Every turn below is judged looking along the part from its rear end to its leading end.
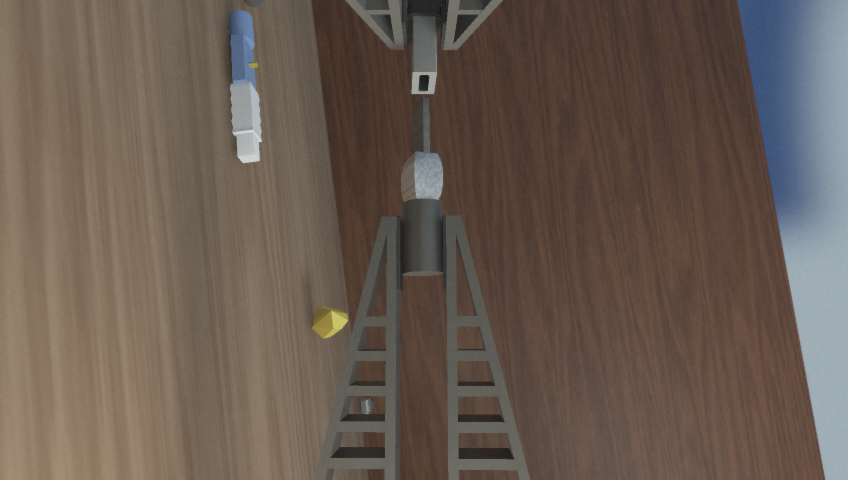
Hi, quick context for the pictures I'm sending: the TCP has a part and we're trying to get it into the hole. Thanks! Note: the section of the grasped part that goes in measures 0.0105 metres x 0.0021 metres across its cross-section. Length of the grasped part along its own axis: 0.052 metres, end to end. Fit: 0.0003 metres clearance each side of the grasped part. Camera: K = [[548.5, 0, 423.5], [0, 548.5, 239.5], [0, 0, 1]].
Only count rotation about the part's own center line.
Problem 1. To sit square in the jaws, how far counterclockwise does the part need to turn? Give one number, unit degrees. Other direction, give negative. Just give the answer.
22
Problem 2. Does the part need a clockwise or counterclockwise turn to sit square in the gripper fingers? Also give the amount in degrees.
counterclockwise, 22°
